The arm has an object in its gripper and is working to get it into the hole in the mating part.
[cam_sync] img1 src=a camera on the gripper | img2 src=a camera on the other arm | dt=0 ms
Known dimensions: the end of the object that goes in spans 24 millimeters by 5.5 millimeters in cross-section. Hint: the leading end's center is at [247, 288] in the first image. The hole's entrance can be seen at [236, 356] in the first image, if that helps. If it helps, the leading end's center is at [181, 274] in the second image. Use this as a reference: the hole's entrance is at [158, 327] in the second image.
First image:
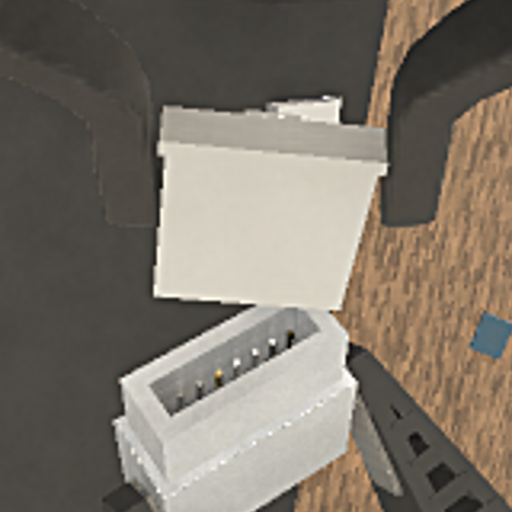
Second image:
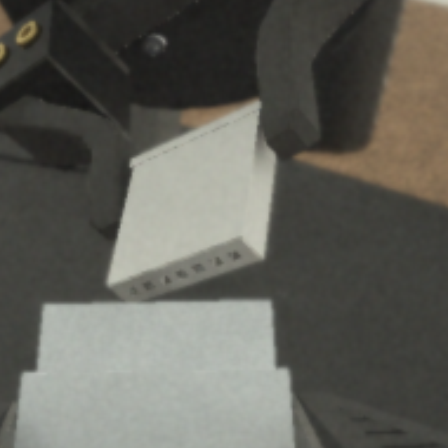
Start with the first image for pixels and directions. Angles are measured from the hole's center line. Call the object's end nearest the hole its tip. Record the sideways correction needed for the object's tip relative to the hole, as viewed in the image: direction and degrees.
Right, 7°

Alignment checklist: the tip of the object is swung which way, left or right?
left

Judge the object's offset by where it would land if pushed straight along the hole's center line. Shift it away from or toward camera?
Toward

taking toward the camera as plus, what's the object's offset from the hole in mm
-3.4 mm

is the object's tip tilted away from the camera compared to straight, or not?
no

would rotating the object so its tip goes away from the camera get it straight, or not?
yes

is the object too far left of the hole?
no

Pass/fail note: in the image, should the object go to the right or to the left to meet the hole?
To the left

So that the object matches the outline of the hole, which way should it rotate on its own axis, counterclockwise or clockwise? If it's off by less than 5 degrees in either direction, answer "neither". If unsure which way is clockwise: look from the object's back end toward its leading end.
counterclockwise

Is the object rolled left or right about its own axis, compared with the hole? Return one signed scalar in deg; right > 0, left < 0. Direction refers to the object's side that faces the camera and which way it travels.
-34
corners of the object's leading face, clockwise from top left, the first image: [156, 265], [336, 280], [339, 312], [153, 297]
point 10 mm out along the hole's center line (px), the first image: [236, 314]
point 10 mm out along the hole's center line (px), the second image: [159, 270]
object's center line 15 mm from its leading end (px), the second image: [195, 197]
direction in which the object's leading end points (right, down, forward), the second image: [-0.16, 0.83, -0.53]
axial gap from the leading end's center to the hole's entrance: 10.9 mm
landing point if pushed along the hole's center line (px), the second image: [181, 336]
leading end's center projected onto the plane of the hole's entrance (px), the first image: [247, 335]

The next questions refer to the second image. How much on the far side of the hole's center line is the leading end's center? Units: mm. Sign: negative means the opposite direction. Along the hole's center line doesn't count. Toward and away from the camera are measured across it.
1.9

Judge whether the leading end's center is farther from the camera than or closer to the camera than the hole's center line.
farther
